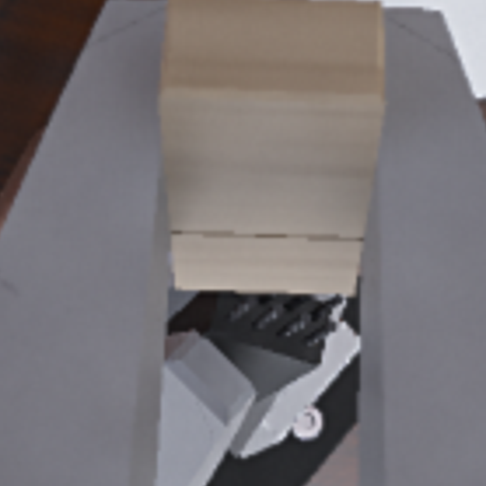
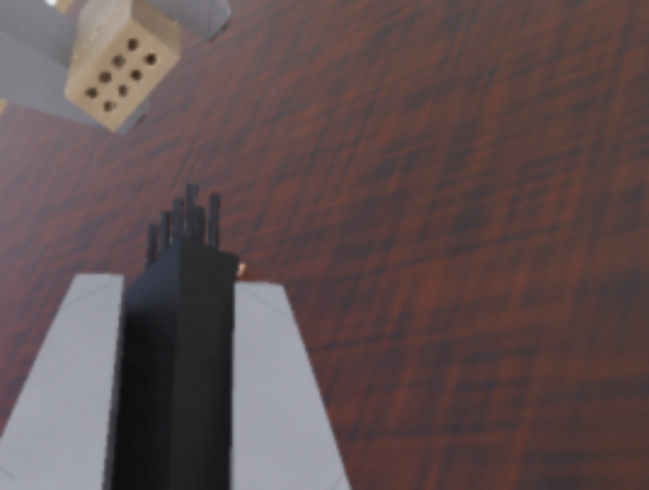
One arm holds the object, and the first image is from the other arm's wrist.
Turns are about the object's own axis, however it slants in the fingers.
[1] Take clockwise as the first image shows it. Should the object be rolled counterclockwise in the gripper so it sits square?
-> no
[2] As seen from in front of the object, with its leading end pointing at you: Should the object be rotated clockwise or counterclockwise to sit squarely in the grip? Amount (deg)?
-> clockwise, 28°
